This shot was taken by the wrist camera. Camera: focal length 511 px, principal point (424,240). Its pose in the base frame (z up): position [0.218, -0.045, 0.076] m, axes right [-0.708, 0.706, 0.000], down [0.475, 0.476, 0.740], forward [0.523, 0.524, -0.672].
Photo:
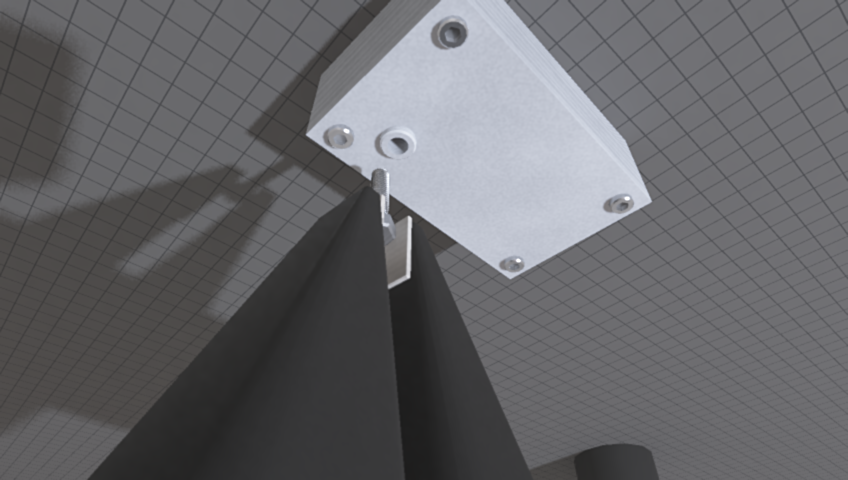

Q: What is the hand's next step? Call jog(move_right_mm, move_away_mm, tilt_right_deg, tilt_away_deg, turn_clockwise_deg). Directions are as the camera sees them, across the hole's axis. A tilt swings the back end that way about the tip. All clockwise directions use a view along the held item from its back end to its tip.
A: jog(3.3, -3.9, -1, 6, 0)

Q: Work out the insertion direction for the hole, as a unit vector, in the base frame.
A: [0.00, 0.00, -1.00]

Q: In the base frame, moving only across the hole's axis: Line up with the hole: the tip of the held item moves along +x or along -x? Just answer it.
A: -x

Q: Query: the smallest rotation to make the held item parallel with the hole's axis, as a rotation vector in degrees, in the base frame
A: [-3, 5, 0]
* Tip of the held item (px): (380,174)
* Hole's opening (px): (398,146)
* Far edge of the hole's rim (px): (397,154)
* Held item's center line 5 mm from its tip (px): (379,188)
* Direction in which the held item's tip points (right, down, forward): [-0.03, -0.67, 0.74]

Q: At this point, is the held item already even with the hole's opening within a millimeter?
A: No
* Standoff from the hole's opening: 5.5 mm
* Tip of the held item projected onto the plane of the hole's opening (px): (382,158)
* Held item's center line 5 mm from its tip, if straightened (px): (379,190)
